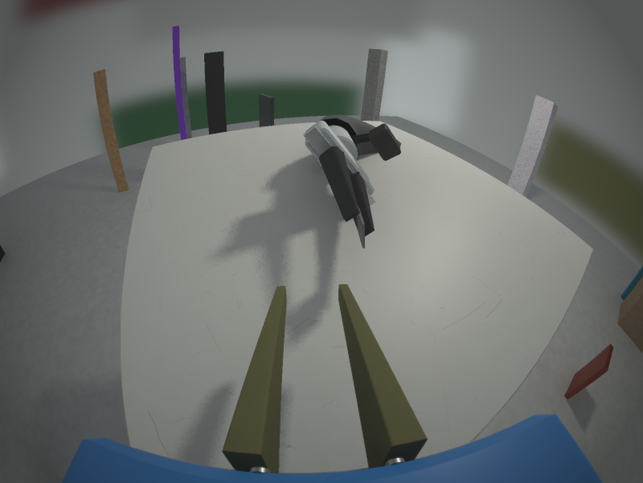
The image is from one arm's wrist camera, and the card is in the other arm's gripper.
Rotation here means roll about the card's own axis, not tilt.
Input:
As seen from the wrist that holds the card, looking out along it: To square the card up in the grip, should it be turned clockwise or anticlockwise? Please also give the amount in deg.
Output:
Clockwise, 32°
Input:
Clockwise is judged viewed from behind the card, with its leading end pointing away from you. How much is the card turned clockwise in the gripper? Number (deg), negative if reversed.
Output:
-32
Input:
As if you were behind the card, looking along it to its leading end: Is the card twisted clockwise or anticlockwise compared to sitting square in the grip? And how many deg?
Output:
Anticlockwise, 32°
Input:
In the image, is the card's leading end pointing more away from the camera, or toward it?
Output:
Toward
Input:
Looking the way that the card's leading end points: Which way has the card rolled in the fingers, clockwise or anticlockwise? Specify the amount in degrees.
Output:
Anticlockwise, 32°
